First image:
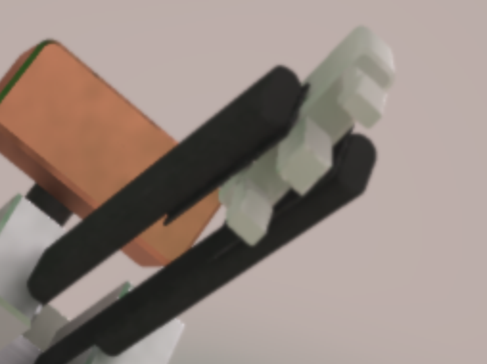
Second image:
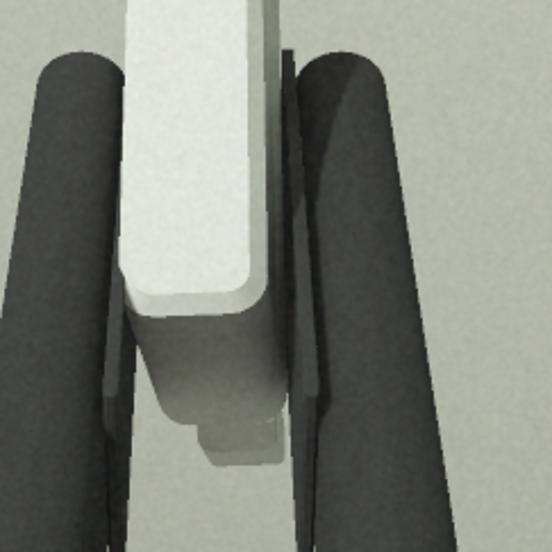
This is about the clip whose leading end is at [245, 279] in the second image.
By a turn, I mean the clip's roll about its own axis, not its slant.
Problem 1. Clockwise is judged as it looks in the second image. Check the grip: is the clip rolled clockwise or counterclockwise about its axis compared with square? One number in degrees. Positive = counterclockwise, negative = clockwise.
0
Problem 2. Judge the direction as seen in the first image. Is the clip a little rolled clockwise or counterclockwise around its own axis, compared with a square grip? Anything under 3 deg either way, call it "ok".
ok
